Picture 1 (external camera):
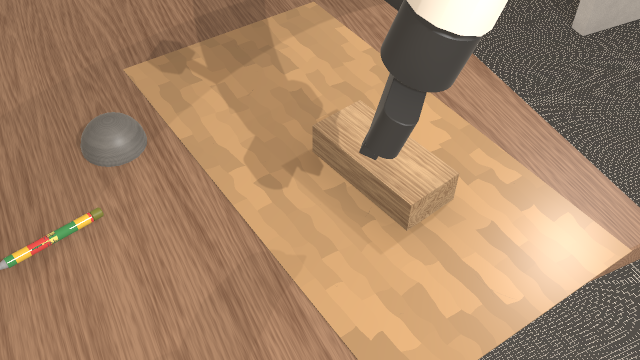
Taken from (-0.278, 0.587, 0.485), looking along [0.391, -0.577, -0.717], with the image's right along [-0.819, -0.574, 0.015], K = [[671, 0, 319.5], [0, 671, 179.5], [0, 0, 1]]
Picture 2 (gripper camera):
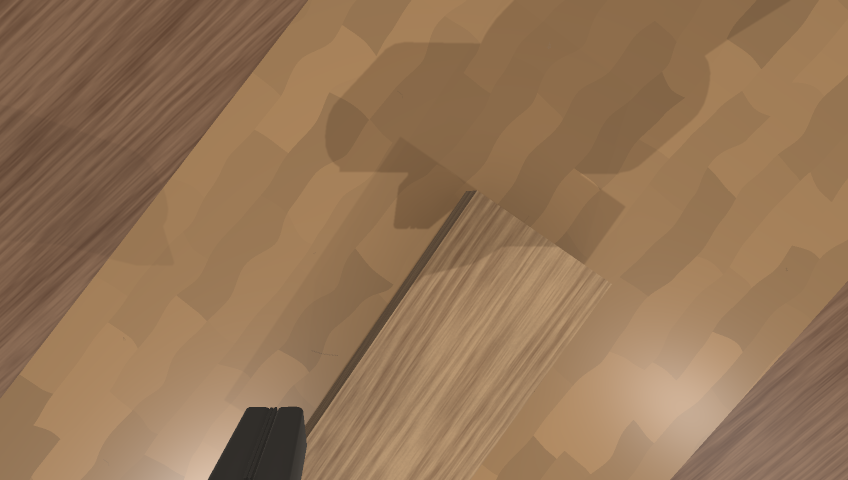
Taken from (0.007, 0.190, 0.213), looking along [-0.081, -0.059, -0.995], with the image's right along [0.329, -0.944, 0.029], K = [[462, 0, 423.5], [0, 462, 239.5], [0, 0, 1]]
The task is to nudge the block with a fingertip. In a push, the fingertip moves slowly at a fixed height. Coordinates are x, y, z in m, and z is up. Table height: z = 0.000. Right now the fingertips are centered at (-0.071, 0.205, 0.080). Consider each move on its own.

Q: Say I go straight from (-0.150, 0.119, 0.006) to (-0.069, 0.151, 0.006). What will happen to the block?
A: It slides, and turns clockwise by about 20° (seen from above).

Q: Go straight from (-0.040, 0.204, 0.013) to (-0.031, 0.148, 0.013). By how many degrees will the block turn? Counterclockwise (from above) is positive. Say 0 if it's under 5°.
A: -33

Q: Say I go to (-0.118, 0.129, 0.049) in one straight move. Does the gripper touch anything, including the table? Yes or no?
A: No
